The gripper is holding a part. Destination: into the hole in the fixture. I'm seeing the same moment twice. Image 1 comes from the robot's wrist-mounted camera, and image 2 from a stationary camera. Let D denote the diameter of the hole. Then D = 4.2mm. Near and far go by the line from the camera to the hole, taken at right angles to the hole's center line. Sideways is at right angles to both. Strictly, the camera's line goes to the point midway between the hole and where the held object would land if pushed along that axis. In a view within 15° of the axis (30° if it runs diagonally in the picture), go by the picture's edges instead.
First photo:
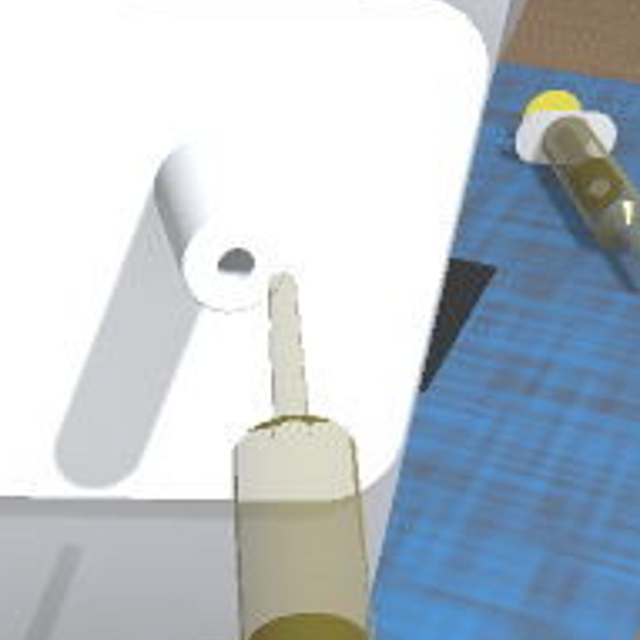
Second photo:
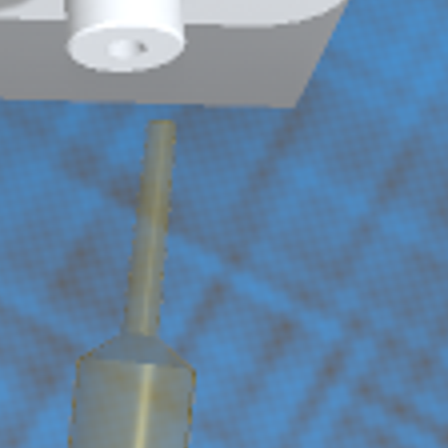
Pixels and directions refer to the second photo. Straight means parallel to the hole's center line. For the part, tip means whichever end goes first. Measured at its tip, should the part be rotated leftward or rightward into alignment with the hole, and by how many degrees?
Leftward, 8°
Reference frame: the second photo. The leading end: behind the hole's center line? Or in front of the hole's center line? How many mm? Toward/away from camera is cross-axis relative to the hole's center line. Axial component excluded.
1.3 mm in front
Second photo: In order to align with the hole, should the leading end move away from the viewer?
yes
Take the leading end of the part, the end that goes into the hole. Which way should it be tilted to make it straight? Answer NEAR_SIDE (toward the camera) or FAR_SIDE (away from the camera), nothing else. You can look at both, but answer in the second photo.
FAR_SIDE
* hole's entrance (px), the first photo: (235, 265)
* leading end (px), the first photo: (281, 282)
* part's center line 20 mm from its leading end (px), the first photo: (291, 419)
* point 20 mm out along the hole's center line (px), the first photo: (269, 344)
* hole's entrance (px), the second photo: (125, 48)
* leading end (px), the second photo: (162, 121)
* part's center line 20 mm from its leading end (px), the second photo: (141, 317)
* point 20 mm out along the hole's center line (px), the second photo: (132, 229)
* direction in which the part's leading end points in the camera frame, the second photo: [0.11, -0.99, 0.04]
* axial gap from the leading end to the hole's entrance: 8.8 mm
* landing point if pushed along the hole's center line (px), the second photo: (159, 42)
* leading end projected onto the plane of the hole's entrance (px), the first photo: (266, 249)
